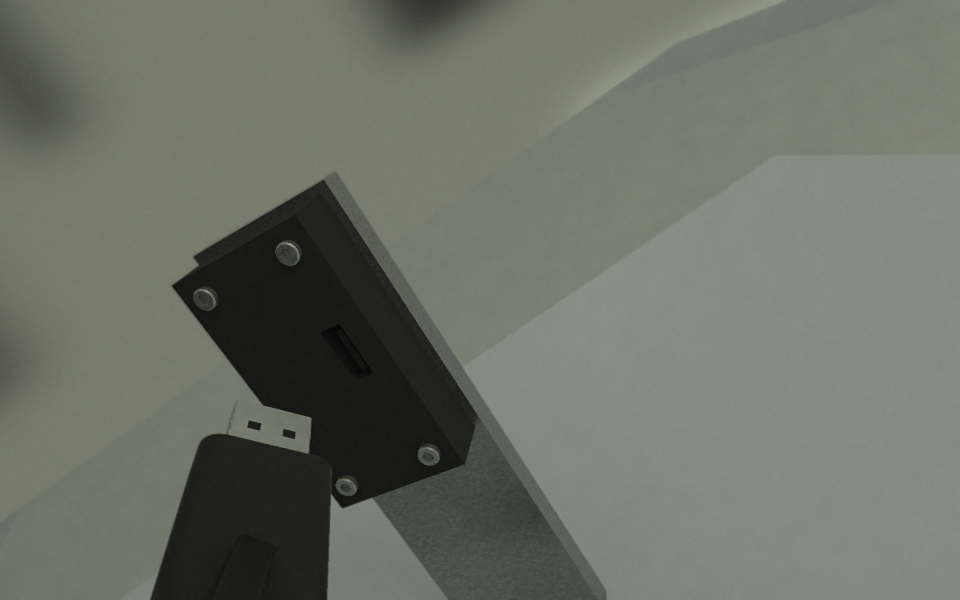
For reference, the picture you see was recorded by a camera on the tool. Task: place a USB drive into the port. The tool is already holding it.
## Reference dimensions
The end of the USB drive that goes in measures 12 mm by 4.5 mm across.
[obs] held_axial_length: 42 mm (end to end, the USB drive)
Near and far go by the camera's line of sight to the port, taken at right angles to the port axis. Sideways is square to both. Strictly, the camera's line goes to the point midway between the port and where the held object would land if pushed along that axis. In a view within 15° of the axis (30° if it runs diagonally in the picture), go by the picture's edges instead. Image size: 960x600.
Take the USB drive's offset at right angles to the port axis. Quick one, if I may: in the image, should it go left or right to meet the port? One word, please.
right

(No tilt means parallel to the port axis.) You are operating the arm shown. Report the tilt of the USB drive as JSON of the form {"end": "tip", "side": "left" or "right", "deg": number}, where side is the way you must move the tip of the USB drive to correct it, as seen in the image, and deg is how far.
{"end": "tip", "side": "right", "deg": 16}

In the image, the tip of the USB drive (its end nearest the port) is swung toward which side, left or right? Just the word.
left

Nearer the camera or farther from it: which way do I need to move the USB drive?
Farther from it.

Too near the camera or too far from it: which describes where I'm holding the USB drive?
Too near the camera.

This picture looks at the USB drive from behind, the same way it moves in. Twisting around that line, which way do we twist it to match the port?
Clockwise.
